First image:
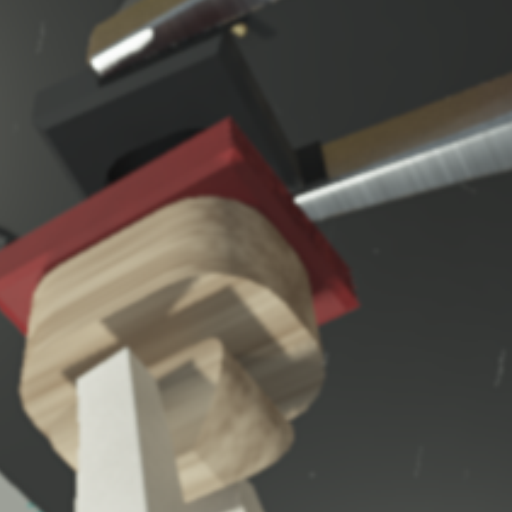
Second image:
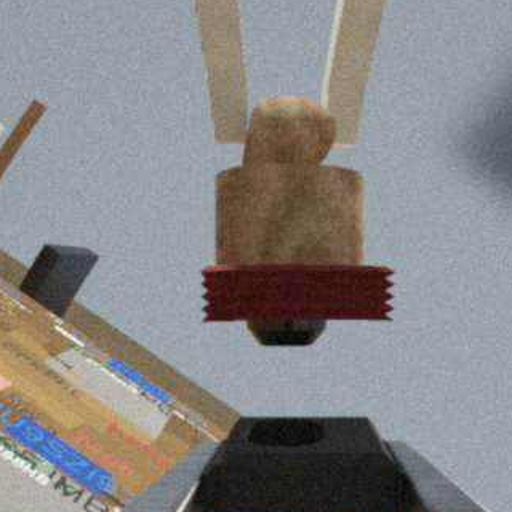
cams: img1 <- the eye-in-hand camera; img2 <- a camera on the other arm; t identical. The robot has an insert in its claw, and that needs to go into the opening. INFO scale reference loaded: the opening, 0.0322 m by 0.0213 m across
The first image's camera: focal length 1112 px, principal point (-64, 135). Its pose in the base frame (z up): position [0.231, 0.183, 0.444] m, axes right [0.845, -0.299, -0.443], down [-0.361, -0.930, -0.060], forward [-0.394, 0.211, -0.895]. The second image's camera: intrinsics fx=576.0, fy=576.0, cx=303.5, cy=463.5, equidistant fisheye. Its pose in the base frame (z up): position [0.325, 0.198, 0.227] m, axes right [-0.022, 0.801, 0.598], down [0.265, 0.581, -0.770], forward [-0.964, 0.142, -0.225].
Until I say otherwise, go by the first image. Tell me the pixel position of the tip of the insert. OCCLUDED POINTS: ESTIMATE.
(164, 242)
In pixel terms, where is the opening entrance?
(173, 178)
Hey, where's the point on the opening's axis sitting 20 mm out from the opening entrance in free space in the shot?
(175, 229)
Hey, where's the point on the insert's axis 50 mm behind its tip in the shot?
(168, 414)
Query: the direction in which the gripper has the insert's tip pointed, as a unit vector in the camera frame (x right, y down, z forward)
[0.16, -0.50, 0.85]
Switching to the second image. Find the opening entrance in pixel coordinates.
(284, 431)
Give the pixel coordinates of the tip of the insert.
(285, 343)
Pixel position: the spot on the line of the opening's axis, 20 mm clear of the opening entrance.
(284, 357)
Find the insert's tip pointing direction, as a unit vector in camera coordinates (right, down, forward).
[0.00, 0.96, 0.28]
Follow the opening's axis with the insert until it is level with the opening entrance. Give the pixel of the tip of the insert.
(285, 429)
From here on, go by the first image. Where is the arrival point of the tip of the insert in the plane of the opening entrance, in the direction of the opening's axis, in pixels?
(163, 182)
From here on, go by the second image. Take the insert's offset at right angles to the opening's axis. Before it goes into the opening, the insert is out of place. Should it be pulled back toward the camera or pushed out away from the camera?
Pulled back
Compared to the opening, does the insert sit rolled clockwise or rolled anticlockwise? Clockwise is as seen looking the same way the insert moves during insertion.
Anticlockwise
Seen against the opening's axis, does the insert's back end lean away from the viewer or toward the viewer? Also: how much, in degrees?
0°
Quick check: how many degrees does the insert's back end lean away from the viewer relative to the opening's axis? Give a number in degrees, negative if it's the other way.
0
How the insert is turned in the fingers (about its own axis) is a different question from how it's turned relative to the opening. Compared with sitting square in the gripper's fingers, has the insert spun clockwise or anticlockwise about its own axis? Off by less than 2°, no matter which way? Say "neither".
neither
